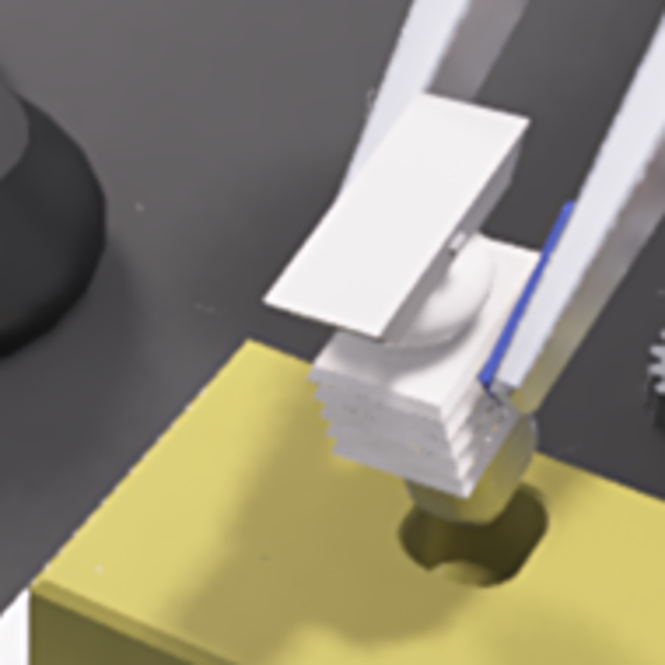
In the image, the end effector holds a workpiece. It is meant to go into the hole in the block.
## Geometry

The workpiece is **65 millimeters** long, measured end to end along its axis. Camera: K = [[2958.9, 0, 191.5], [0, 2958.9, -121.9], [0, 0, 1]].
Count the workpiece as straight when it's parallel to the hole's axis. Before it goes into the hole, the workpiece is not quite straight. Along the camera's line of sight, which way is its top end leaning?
Toward the camera
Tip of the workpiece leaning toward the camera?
No
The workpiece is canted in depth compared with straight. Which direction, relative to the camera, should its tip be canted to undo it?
Toward the camera
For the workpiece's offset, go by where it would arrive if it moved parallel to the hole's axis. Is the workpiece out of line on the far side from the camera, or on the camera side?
On the camera side, 2.0 mm.
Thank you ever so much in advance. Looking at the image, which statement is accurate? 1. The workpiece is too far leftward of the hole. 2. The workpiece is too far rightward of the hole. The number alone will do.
1
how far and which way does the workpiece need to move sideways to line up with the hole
1.1 mm right
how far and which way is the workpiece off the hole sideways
1.1 mm left
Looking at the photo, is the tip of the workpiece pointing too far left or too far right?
It's pointing too far right.
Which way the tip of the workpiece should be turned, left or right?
It should be turned to the left.
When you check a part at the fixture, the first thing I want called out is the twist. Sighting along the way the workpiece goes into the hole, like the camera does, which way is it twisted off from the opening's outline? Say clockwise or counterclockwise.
clockwise
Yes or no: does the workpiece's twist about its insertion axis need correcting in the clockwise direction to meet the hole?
No
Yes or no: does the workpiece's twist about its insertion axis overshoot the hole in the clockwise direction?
Yes
